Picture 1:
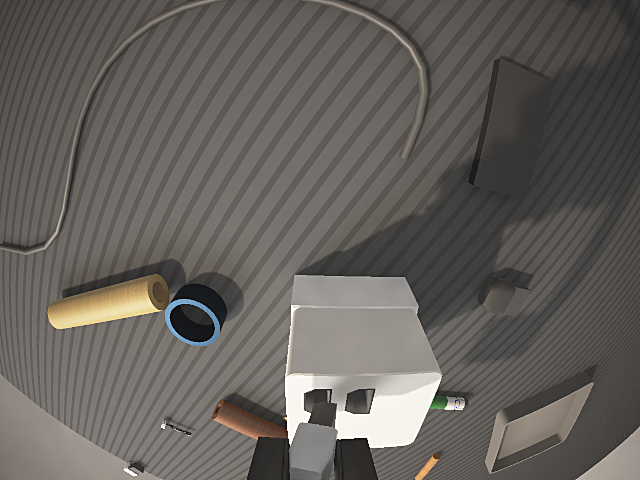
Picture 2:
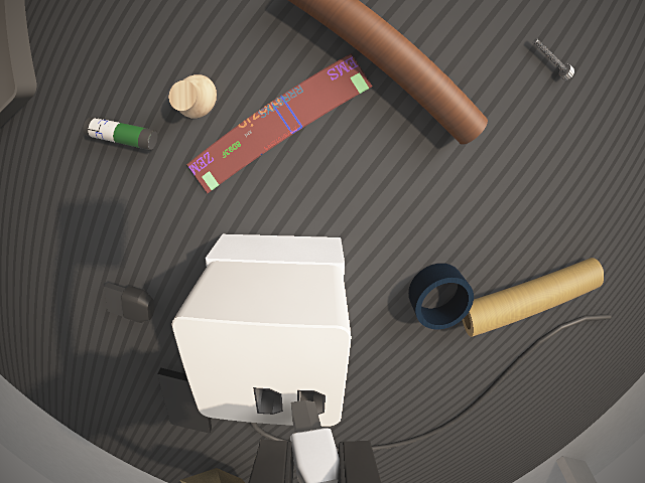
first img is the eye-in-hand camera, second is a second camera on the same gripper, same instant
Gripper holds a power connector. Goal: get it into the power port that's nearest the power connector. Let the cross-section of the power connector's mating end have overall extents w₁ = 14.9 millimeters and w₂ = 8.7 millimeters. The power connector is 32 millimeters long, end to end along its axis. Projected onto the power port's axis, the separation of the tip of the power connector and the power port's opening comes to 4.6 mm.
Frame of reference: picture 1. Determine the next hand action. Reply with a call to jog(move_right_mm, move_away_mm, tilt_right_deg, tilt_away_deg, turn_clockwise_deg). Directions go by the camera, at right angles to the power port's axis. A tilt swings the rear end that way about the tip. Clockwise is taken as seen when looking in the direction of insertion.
jog(-2.9, -2.2, 12, 8, 1)
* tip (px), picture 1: (324, 414)
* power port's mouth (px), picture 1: (317, 402)
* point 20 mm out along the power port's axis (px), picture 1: (317, 444)
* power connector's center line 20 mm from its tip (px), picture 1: (313, 453)
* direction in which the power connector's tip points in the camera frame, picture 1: [0.21, -0.26, 0.94]
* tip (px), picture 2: (303, 410)
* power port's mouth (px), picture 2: (311, 404)
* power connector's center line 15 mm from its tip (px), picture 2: (311, 444)
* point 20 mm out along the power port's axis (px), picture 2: (310, 446)
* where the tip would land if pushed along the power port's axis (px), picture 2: (303, 400)
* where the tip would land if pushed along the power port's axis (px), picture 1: (324, 405)
